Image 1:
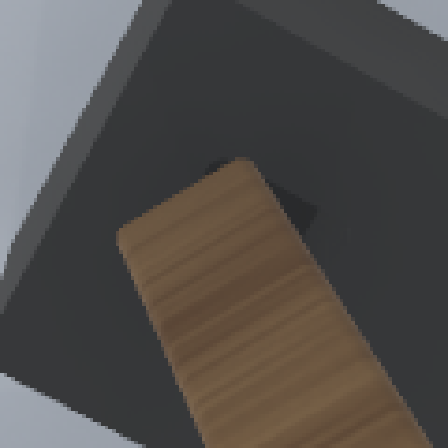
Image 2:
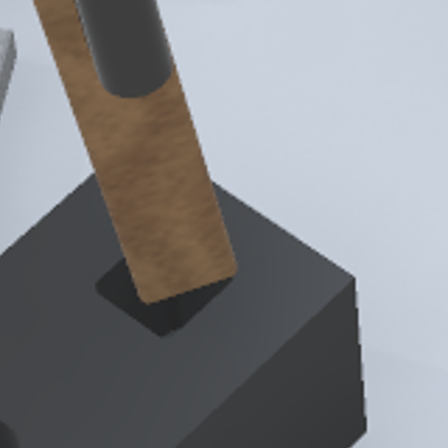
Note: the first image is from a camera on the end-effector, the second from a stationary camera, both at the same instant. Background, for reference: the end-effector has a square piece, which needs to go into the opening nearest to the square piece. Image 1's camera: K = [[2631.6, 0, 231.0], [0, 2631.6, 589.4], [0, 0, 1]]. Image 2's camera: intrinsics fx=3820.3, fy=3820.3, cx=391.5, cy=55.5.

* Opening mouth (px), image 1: (247, 258)
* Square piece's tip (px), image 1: (216, 257)
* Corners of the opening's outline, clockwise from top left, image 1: (216, 152), (356, 228), (278, 360), (140, 287)
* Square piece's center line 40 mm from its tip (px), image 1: (303, 419)
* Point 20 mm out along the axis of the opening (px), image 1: (245, 327)
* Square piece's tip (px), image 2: (177, 246)
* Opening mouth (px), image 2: (164, 281)
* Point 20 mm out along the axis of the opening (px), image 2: (151, 194)
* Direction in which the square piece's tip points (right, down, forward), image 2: [0.10, 0.50, 0.86]
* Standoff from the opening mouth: 4.9 mm
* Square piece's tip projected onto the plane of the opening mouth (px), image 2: (179, 267)
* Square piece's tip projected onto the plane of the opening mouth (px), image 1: (217, 241)

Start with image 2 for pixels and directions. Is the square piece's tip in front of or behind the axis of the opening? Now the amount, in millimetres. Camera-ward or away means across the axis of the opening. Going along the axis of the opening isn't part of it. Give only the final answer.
Behind, 2.1 mm

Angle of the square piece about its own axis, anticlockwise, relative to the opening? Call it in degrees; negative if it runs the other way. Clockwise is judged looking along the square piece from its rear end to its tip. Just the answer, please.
-32

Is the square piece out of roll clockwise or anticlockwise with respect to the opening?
Clockwise

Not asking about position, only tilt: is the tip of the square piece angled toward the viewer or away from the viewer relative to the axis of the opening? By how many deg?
Away, 10 degrees

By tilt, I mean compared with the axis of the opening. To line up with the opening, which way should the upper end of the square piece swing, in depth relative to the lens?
Away from the lens

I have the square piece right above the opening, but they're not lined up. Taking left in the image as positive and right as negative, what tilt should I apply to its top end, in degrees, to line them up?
-5°

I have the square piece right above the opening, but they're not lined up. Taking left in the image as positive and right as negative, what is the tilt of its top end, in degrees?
5°
